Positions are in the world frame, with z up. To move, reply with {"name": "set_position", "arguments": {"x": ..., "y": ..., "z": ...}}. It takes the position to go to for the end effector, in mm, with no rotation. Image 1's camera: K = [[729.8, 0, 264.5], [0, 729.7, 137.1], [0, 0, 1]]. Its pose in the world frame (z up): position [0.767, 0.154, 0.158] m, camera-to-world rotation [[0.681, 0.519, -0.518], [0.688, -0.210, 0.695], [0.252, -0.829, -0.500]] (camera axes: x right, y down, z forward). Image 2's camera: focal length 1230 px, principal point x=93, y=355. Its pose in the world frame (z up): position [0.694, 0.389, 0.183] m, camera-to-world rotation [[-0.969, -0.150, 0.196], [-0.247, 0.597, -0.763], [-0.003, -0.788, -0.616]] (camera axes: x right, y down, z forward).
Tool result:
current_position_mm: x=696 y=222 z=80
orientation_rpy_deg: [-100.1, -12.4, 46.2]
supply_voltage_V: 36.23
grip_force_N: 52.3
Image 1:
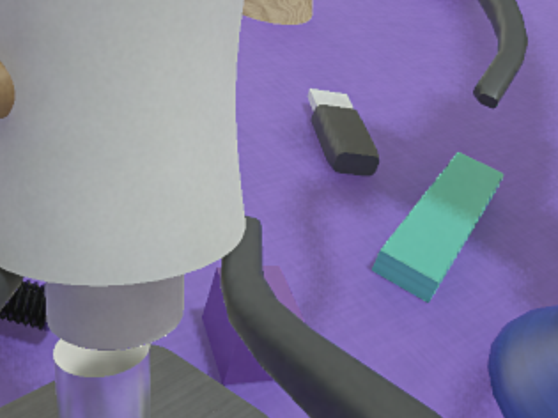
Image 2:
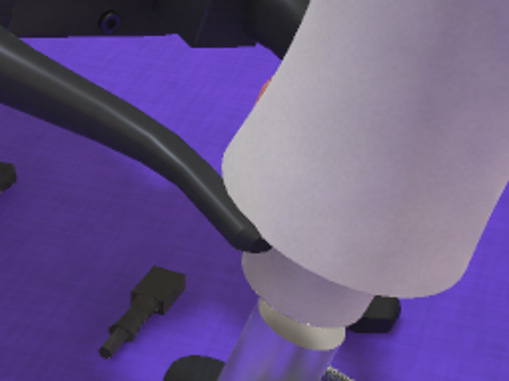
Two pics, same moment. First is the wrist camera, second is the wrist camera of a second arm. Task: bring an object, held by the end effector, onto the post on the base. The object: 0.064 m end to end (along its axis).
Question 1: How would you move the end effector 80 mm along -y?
{"name": "set_position", "arguments": {"x": 696, "y": 142, "z": 80}}

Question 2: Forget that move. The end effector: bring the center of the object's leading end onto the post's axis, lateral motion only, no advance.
{"name": "set_position", "arguments": {"x": 693, "y": 221, "z": 79}}
